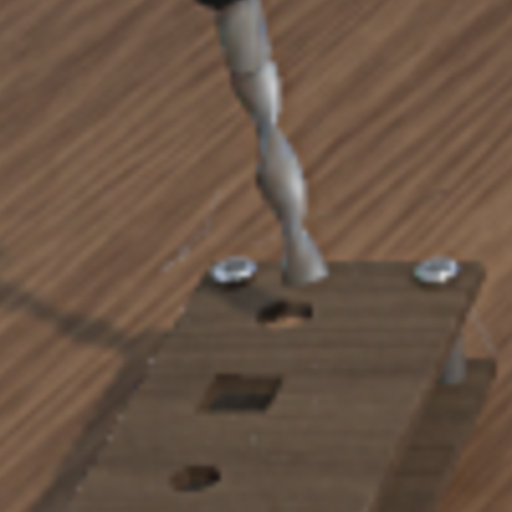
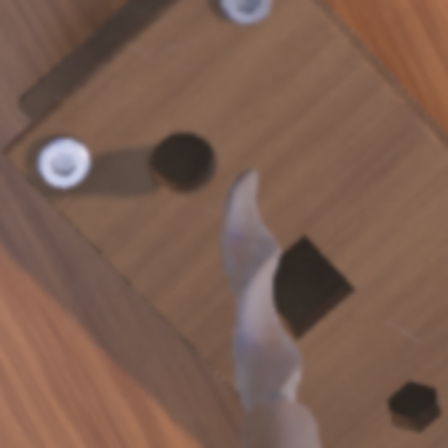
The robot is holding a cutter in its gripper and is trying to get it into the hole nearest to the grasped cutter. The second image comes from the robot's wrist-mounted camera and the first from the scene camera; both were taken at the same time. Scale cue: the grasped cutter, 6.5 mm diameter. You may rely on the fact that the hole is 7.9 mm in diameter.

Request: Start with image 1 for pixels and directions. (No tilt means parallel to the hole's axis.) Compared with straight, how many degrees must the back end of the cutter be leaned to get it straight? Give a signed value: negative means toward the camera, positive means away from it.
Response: +3°

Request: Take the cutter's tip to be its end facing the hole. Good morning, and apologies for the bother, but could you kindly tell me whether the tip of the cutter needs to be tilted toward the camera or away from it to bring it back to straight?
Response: Toward

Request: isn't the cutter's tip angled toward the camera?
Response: no

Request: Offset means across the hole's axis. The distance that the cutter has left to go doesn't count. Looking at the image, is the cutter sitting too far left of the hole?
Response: No

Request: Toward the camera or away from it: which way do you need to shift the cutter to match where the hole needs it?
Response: Away

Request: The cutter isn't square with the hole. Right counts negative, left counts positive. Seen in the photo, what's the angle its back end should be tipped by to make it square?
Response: -6°
